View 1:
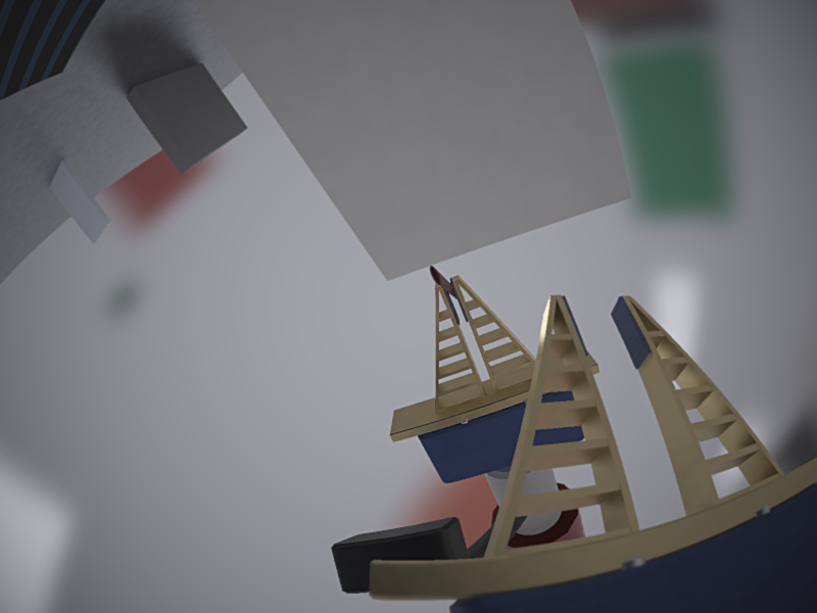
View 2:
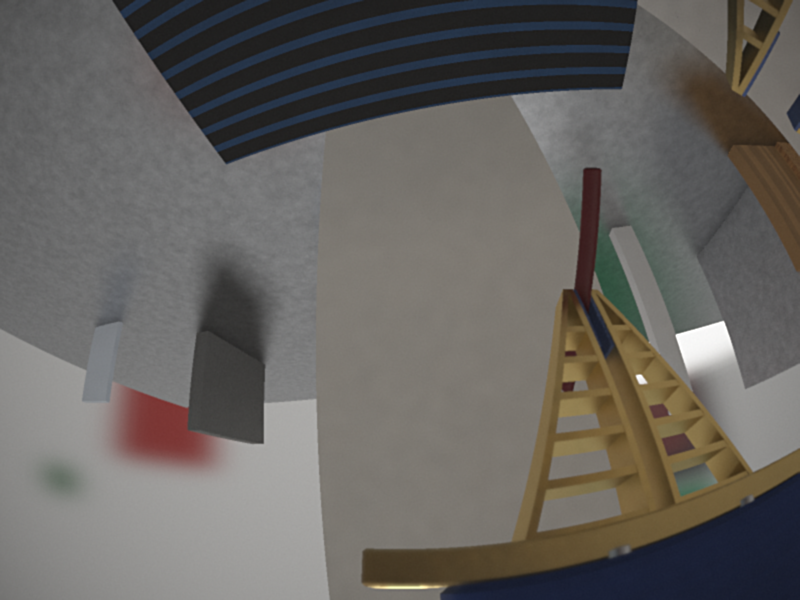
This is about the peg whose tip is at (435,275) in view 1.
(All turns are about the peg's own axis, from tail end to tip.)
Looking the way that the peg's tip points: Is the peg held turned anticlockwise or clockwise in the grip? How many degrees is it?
clockwise, 7°
